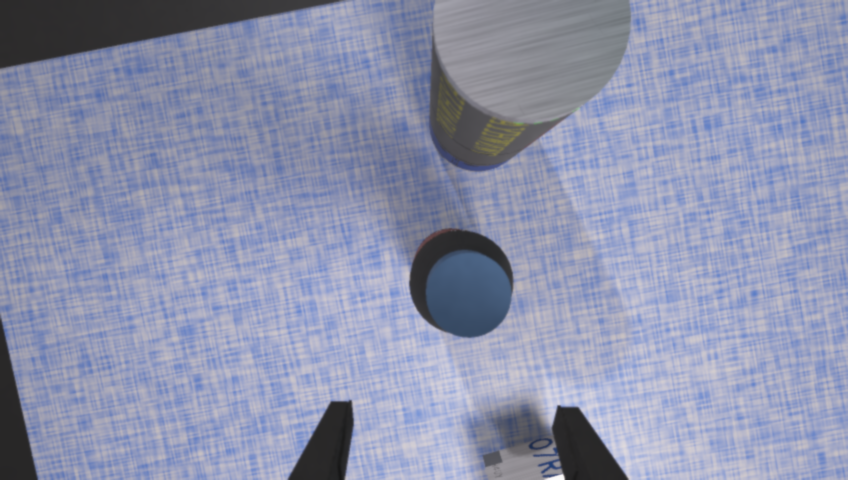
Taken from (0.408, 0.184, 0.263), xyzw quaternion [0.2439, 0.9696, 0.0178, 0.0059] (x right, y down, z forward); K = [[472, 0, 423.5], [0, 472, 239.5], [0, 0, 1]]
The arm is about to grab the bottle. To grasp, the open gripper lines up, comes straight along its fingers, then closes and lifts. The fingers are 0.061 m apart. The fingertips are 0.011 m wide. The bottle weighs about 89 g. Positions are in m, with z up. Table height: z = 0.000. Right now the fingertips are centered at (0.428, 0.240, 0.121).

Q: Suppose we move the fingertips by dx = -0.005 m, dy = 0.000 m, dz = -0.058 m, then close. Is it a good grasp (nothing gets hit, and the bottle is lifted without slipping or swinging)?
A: No

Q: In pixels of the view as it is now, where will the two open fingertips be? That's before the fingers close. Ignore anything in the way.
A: (384, 350) and (527, 354)

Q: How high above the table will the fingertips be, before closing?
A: 0.063 m
